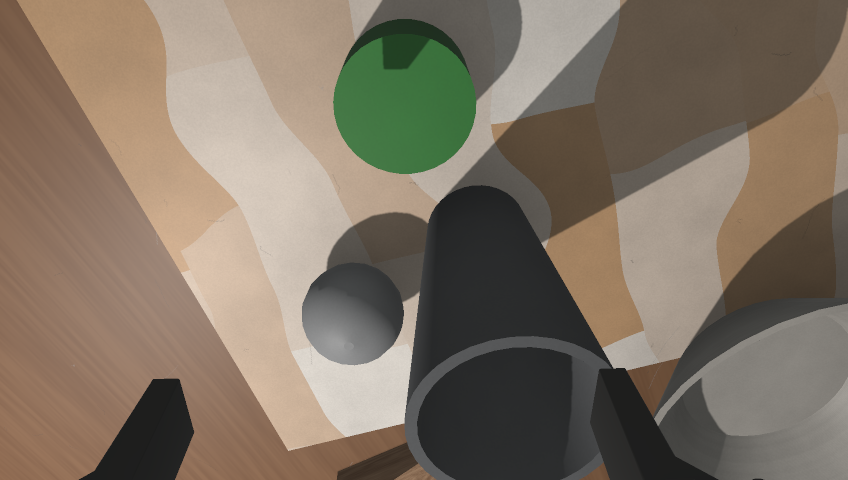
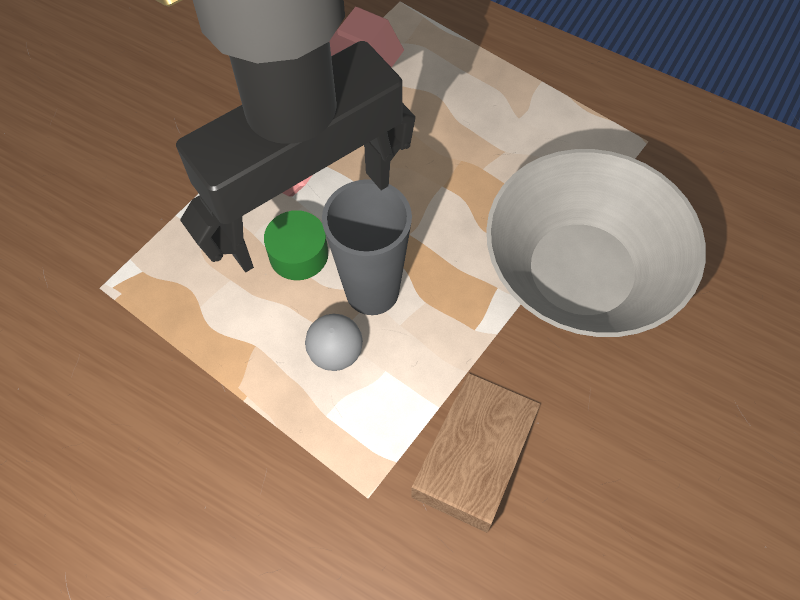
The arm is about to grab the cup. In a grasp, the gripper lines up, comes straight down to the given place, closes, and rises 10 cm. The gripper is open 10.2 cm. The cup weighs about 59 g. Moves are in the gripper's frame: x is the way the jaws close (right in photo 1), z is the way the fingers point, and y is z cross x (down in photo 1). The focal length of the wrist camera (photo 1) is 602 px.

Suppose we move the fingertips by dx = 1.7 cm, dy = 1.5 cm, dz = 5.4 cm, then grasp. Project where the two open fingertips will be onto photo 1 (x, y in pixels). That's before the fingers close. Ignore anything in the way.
(298, 321) and (597, 315)

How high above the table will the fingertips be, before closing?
6.6 cm

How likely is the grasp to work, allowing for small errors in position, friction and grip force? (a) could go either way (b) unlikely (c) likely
c
